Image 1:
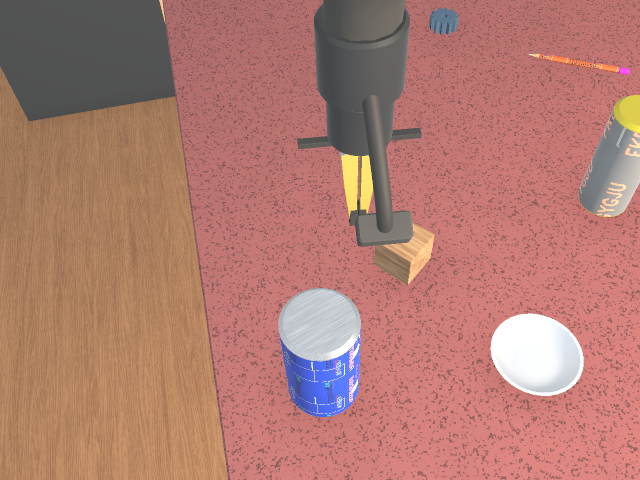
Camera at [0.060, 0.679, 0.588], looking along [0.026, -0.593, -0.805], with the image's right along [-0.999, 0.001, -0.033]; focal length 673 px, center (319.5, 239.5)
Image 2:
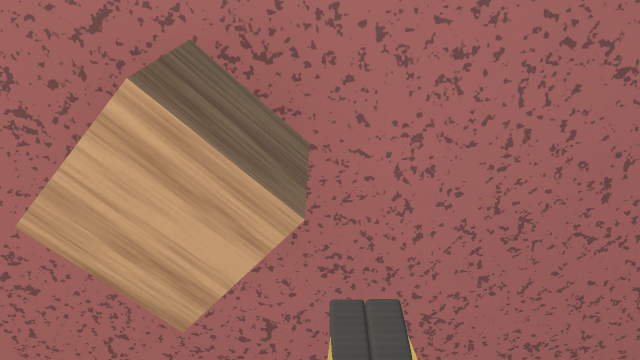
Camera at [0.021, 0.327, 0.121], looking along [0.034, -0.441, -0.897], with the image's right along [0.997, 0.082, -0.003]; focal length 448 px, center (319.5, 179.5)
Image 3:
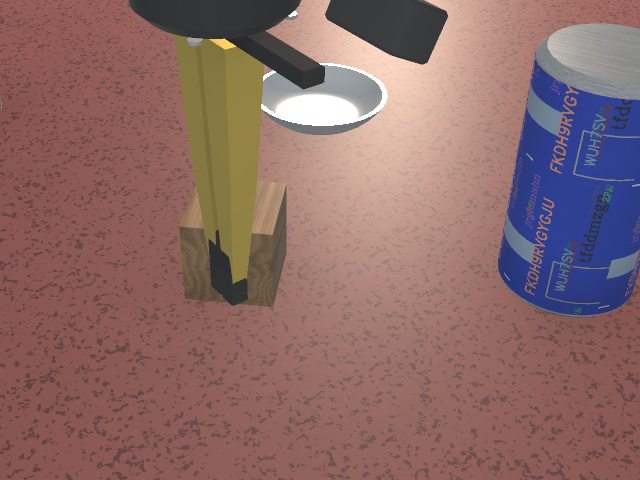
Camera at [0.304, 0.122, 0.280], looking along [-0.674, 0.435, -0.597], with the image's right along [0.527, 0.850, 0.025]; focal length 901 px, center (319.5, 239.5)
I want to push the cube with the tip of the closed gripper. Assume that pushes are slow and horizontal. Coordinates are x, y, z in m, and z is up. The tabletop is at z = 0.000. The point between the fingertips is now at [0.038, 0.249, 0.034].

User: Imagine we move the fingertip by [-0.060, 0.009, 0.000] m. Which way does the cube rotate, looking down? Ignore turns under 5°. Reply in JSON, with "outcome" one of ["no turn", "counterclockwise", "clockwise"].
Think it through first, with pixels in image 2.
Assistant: The push goes from [364, 310] to [118, 265].
In image 2, it goes mostly left.
The center of mass is at [186, 178]. Projected to the push's height, it's at [171, 203].
The push's line passes below the center of mass.
Pushing left, below the center of mass, turns it clockwise.
Answer: {"outcome": "clockwise"}

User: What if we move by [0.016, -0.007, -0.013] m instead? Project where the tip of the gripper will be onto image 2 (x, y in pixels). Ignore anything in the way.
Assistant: [412, 299]

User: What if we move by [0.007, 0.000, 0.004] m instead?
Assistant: [394, 323]

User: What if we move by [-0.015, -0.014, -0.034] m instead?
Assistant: [304, 267]
